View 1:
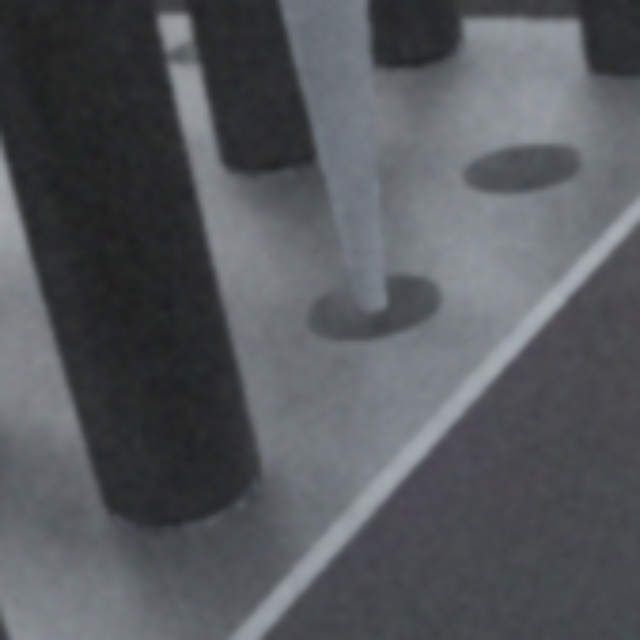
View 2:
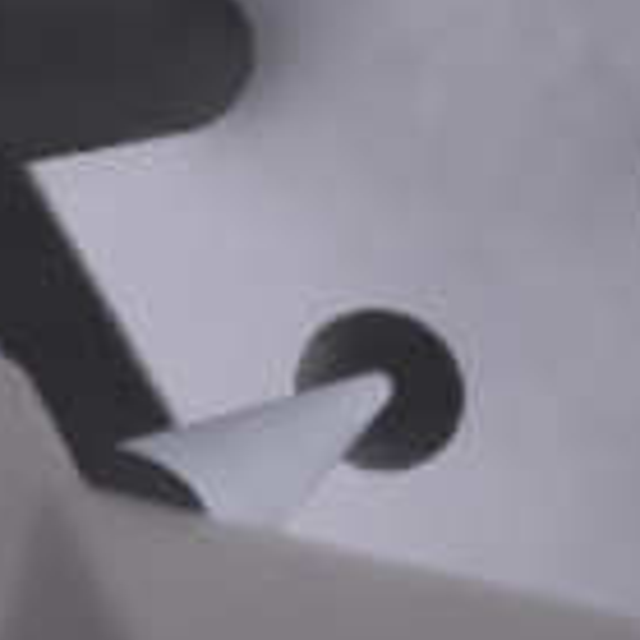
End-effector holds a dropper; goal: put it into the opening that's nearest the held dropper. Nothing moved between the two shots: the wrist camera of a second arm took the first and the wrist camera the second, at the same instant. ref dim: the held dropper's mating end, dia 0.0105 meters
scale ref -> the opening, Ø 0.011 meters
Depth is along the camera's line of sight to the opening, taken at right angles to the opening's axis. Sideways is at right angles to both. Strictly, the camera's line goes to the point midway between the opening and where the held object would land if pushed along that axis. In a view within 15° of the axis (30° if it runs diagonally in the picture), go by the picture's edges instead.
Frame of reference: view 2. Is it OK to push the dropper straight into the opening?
Yes. It's lined up and straight, so slide it straight in.
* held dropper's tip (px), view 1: (372, 306)
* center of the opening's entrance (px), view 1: (374, 306)
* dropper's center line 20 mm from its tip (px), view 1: (334, 65)
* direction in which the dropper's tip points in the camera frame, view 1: [0.08, 0.84, 0.54]
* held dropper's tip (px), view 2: (375, 388)
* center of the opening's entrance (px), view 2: (378, 390)
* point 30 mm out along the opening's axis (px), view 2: (249, 462)
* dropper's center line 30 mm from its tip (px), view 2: (242, 473)
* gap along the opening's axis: 0.2 mm
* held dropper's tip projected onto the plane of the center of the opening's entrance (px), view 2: (376, 387)
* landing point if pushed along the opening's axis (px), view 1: (373, 308)
